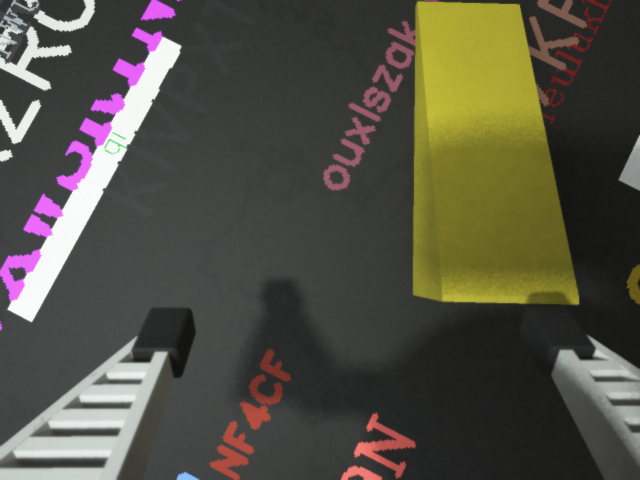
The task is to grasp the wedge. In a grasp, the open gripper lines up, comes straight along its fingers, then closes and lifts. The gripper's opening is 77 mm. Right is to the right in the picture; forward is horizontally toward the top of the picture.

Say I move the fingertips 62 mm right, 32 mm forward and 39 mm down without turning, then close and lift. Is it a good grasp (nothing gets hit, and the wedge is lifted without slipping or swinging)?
Yes

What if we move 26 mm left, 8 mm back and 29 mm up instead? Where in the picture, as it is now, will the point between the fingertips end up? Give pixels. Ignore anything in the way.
(222, 380)

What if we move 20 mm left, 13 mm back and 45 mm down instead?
(286, 348)

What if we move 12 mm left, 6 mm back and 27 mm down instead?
(309, 333)

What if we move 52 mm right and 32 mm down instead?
(521, 309)

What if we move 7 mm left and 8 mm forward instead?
(328, 286)

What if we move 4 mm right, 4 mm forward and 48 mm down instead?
(356, 293)
